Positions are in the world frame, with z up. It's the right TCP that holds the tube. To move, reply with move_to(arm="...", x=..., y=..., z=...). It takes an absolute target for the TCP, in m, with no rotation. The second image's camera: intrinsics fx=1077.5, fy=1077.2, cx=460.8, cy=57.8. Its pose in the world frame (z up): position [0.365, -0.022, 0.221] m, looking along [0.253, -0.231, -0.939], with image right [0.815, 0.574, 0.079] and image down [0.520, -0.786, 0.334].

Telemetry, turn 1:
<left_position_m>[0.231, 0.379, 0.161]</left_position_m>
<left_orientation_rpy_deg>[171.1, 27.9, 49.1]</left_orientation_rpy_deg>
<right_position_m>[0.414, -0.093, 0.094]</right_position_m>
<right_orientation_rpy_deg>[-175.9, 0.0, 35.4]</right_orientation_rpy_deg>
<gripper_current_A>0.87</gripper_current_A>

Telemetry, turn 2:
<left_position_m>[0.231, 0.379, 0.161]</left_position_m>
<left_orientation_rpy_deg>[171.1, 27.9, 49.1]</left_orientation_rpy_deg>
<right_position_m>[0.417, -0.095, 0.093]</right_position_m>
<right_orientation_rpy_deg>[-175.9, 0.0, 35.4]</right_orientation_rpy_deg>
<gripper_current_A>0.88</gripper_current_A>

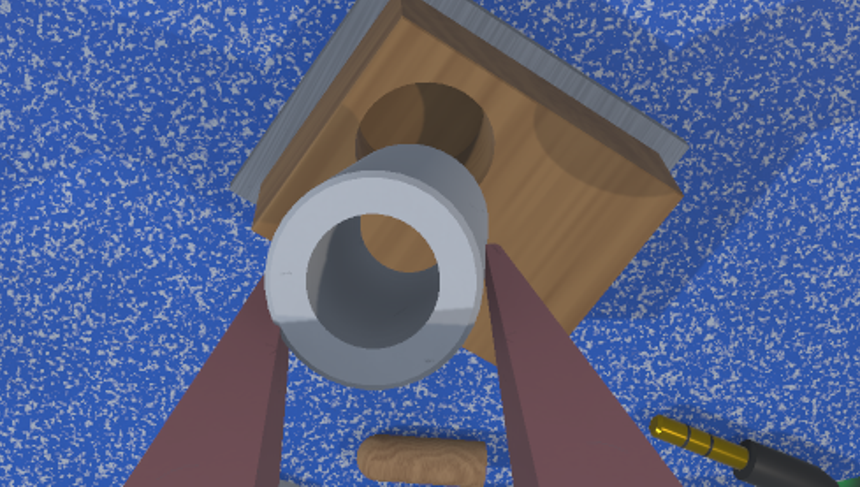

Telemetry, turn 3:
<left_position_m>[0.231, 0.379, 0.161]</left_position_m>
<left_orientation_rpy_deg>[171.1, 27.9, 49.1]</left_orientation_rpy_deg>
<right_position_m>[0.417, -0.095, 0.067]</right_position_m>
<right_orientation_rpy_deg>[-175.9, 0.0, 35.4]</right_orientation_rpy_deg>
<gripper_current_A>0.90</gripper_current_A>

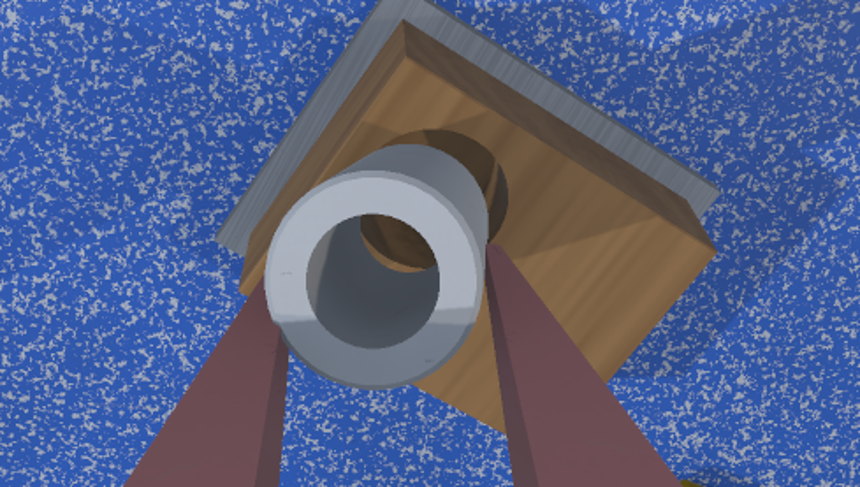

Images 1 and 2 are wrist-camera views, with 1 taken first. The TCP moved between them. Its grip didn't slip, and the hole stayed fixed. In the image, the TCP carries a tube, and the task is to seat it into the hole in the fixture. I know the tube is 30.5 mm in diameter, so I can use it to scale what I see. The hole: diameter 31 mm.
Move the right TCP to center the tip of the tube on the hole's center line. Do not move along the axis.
move_to(arm="right", x=0.421, y=-0.092, z=0.067)
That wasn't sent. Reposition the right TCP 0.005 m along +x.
move_to(arm="right", x=0.422, y=-0.095, z=0.067)
